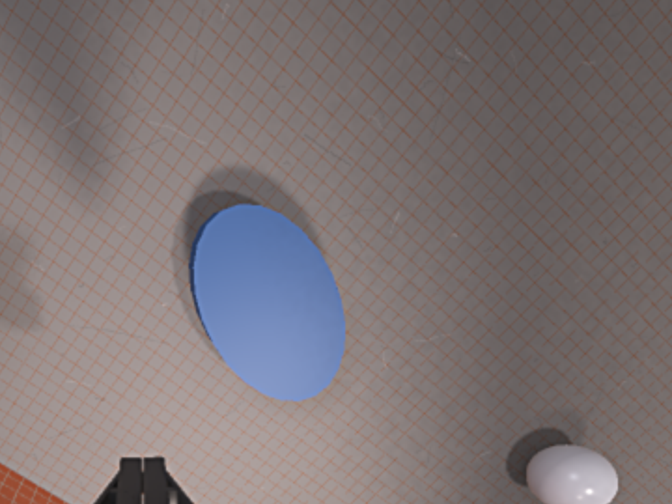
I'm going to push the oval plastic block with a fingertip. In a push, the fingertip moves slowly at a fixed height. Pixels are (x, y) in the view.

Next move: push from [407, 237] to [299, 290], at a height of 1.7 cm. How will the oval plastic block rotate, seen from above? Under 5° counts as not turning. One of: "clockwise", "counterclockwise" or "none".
none

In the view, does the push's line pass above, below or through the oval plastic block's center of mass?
Through it
